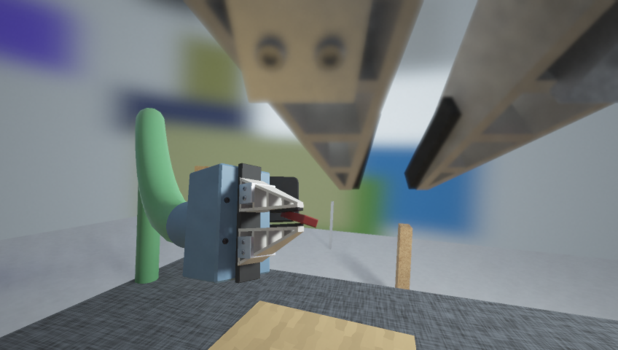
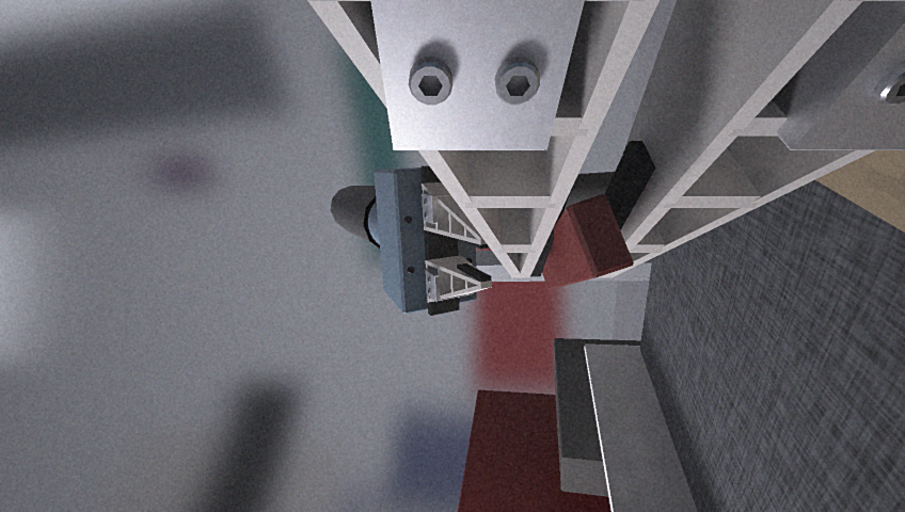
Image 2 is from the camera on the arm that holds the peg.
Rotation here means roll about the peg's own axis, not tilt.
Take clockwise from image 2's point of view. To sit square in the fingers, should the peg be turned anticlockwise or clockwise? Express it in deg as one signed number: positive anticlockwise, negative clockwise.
-18.4
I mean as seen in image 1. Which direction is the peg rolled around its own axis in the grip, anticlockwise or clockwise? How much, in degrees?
clockwise, 18.4°
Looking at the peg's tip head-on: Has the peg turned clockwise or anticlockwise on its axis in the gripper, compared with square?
clockwise
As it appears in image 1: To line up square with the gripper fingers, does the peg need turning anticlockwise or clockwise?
anticlockwise
